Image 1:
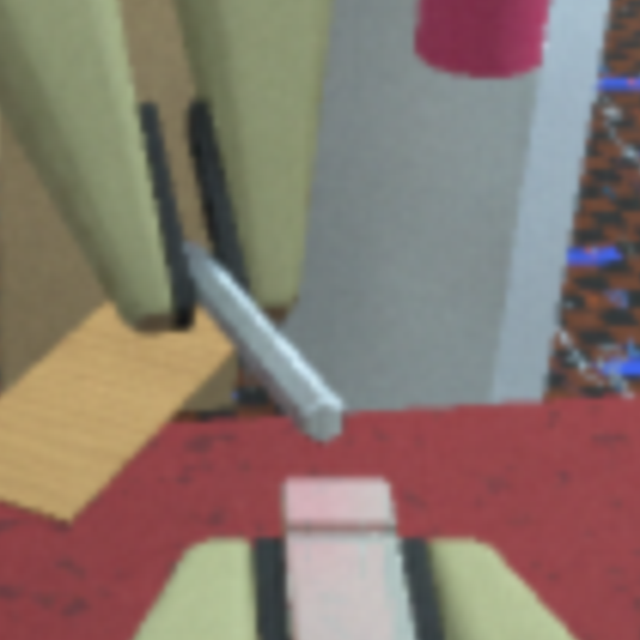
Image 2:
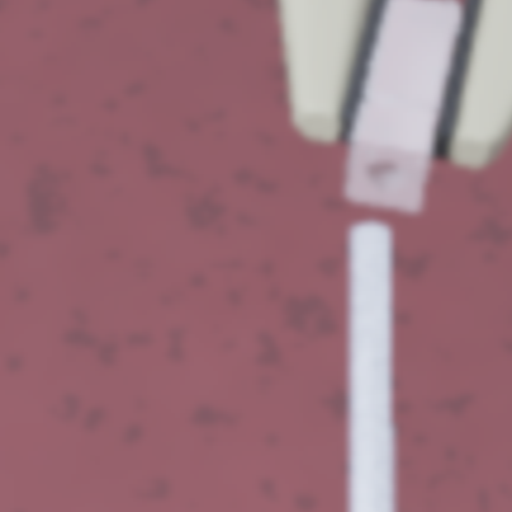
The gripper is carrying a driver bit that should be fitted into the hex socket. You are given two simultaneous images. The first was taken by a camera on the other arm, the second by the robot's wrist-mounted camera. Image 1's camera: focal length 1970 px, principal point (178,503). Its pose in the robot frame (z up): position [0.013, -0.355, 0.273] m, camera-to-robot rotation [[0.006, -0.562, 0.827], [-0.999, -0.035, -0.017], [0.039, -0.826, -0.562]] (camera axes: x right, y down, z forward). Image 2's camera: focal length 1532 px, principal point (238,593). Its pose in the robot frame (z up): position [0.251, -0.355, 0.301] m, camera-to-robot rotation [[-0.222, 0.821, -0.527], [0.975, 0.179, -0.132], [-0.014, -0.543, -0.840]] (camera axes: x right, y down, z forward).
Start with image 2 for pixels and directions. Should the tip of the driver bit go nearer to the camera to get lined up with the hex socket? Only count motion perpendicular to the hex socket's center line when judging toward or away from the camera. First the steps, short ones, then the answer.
Image 2: tip at (370,232), hex socket at (385,176)
Image 1: tip at (324,422), hex socket at (332,530)
Let g be the gap along the axis, d the offset away from image 2's camera, and s the offset to the right in image 2
s ≈ -0.2 mm
In image 2 it looks 5.5 mm out along the axis: 0.71 g + 0.7 d = 5.5
In image 1 it looks 8.3 mm out along the axis: 0.53 g - 0.85 d + 0.05 s = 8.3
Solving: g = 10.8 mm, d = -3.1 mm
Answer: No

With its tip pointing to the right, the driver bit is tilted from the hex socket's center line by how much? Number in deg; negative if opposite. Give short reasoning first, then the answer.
Tip at (370,232)
20 mm back along its center line: (371,417)
If it were straight, that would be at (330,393)
The difference has a component of 45.4 px to the right
At about 10.9 px/mm, that's 45.4 / 10.9 = 4.2 mm
Its rear end leans asin(4.2 / 20) = 12° that way, so its tip points to the left
Answer: -12

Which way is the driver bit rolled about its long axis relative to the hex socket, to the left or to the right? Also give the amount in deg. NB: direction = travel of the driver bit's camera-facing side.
Hard to tell from this view: somewhere between 15° left and 18° right. I'd look again from closer, or from another side.

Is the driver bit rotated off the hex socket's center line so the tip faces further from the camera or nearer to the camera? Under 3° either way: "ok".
Nearer
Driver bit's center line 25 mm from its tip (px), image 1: (250,334)
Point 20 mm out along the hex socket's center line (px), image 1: (317,402)
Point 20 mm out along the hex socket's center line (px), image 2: (349,325)
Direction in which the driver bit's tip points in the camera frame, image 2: [0.02, -0.94, 0.33]
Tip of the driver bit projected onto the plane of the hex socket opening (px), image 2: (389,154)
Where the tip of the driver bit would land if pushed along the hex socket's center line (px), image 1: (333,493)
